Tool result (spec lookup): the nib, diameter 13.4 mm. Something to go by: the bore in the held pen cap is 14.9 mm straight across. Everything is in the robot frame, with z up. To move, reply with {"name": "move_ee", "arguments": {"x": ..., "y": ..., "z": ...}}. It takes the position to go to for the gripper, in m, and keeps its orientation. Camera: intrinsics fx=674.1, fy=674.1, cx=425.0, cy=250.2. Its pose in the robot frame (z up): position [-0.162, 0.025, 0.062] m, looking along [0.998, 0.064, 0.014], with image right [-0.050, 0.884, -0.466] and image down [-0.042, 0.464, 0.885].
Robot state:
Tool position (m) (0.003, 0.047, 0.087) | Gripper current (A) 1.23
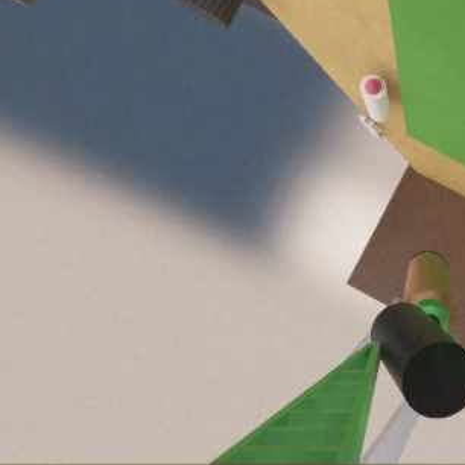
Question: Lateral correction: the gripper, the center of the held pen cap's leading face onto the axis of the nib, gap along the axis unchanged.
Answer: {"name": "move_ee", "arguments": {"x": 0.003, "y": 0.057, "z": 0.089}}
